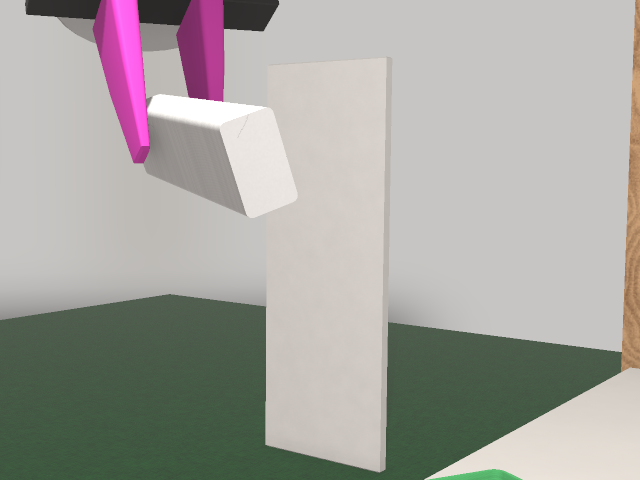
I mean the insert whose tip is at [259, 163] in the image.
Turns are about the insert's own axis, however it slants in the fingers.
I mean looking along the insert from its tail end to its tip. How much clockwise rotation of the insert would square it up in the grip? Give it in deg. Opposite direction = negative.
-20
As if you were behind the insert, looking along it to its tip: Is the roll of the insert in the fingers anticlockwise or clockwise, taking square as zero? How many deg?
20 deg clockwise
